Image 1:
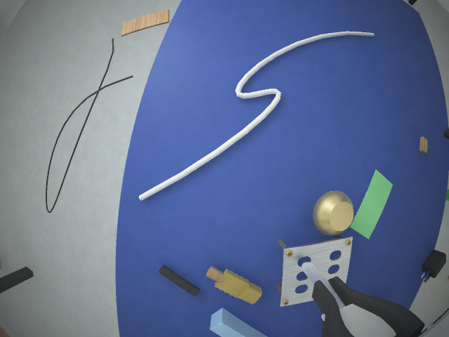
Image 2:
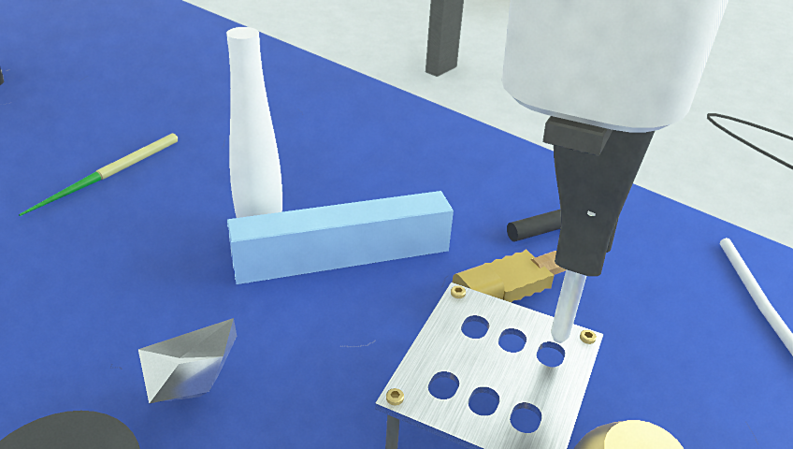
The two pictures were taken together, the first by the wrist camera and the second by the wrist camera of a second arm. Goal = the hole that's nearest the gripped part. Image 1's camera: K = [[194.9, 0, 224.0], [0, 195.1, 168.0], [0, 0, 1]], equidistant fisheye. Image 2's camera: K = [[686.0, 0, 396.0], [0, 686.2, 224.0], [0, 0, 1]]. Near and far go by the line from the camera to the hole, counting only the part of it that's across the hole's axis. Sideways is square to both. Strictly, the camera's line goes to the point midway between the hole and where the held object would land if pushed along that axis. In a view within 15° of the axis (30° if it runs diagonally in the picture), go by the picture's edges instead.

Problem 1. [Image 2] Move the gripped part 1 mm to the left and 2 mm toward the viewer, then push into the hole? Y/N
No. Twist the gripped part 3° clockwise, as seen from its rear end. Then make that move, and guide it straight in.
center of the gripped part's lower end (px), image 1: [305, 264]
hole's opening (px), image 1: [304, 261]
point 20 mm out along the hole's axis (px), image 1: [312, 270]
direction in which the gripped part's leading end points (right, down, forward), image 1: [0.02, 0.02, 1.00]
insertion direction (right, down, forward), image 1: [0.02, 0.02, 1.00]
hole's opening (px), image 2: [550, 354]
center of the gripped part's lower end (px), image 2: [559, 337]
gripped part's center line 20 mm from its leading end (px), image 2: [568, 301]
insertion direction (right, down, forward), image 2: [-0.05, 0.80, 0.60]
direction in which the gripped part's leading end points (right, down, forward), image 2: [-0.05, 0.80, 0.60]
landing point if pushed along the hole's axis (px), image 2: [555, 351]
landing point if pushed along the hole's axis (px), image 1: [302, 260]

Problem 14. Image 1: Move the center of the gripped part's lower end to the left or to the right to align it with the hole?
right

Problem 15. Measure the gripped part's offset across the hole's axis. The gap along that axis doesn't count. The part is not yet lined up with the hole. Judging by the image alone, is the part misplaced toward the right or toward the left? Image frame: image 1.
Toward the left
